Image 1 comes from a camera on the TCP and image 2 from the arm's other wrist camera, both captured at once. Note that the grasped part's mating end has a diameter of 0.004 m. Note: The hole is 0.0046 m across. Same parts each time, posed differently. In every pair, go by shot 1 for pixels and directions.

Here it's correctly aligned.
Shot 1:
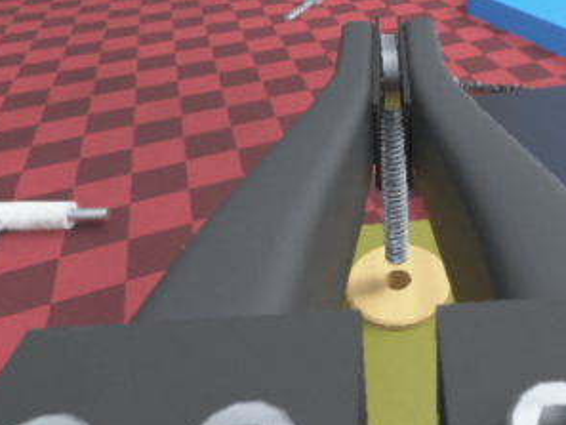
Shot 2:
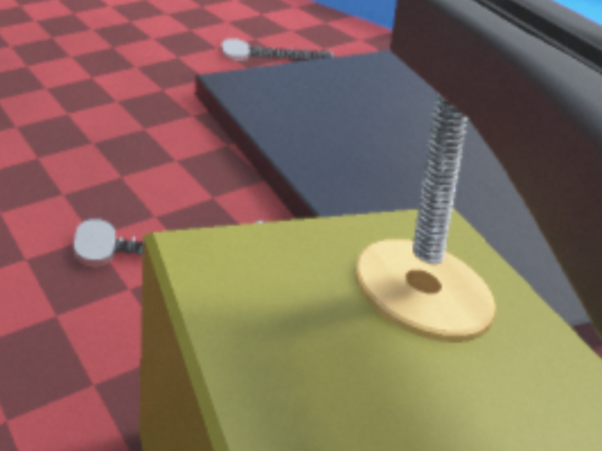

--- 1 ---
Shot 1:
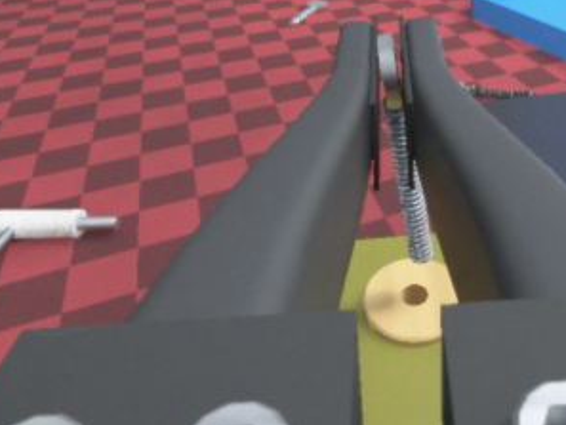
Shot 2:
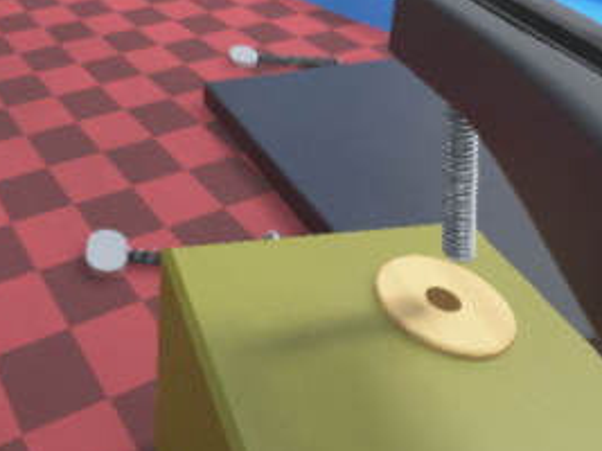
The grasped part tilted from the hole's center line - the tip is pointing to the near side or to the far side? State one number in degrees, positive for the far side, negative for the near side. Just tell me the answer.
0

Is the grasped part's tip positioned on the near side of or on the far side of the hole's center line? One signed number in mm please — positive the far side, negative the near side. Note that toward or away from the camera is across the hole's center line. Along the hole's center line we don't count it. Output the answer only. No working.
+1
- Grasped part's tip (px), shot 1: (422, 256)
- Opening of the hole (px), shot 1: (414, 294)
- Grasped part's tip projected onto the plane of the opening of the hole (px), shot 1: (422, 291)

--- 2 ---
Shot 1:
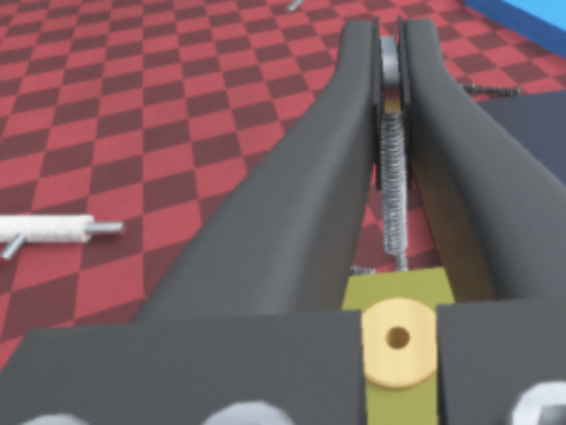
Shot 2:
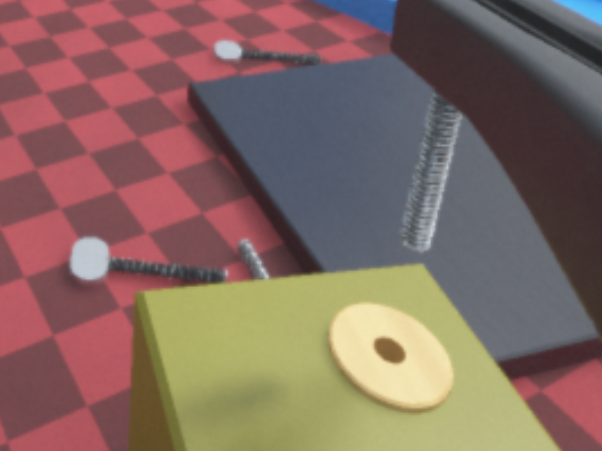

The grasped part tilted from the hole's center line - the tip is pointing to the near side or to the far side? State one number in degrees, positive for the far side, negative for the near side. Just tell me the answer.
0

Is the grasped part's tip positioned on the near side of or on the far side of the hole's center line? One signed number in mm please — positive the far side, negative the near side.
0
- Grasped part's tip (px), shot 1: (395, 246)
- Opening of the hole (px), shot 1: (397, 337)
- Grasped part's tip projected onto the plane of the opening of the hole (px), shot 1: (398, 337)

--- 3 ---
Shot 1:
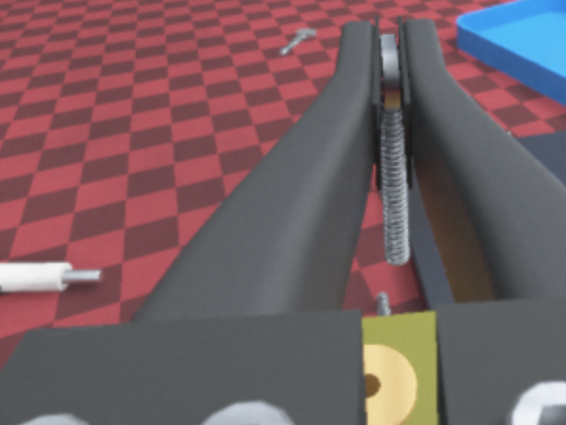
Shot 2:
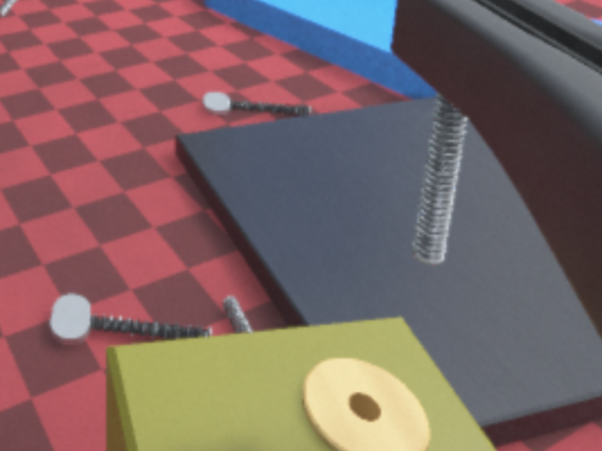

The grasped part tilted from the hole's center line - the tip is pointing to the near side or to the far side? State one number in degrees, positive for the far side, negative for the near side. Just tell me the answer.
0
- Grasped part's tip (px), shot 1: (396, 257)
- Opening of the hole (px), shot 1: (367, 385)
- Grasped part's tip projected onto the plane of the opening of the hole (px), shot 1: (401, 383)

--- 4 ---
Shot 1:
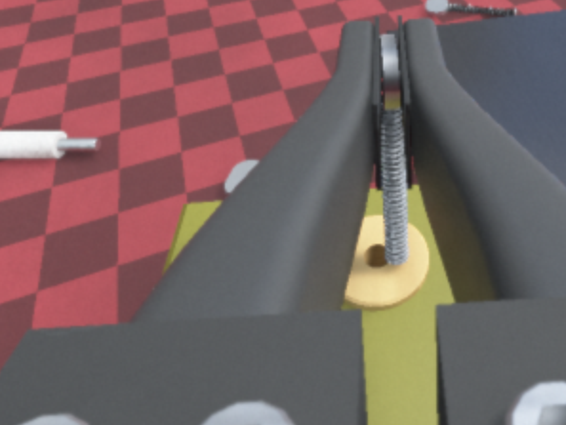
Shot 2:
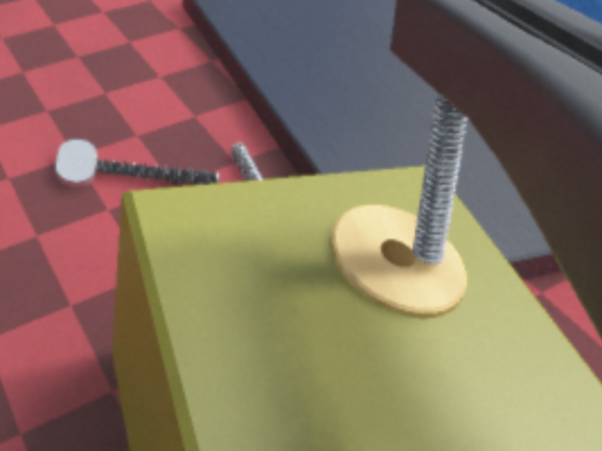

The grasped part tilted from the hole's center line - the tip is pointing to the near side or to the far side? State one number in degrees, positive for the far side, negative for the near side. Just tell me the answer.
-11

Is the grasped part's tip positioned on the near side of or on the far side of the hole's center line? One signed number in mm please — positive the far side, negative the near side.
-1
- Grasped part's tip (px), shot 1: (396, 257)
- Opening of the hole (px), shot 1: (377, 255)
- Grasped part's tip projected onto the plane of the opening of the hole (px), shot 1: (397, 261)

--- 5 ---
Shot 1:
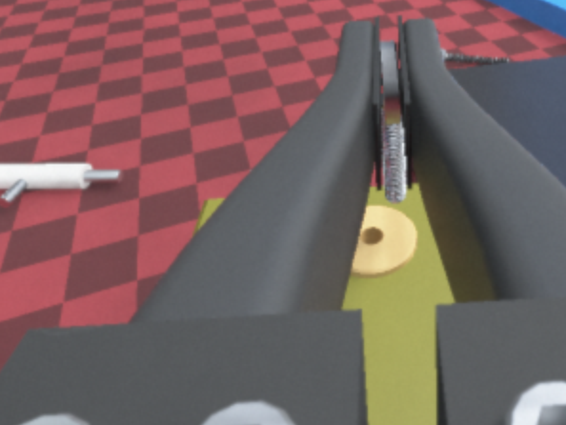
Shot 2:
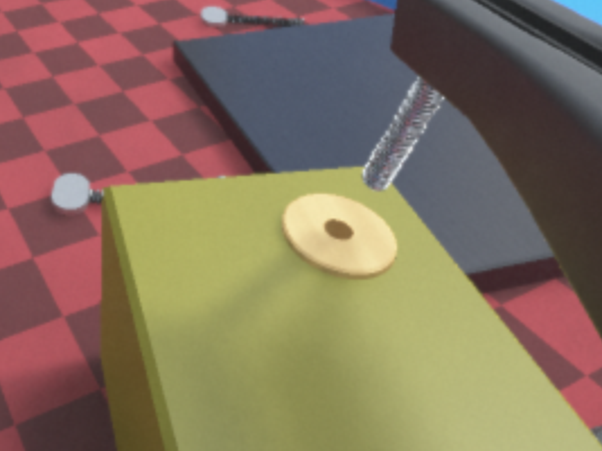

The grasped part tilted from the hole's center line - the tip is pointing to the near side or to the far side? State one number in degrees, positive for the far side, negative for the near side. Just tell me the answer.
+21

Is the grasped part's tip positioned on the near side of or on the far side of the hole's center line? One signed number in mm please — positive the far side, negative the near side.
0
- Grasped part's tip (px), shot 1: (395, 194)
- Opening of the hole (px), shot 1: (372, 235)
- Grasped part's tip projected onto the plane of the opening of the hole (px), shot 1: (396, 233)
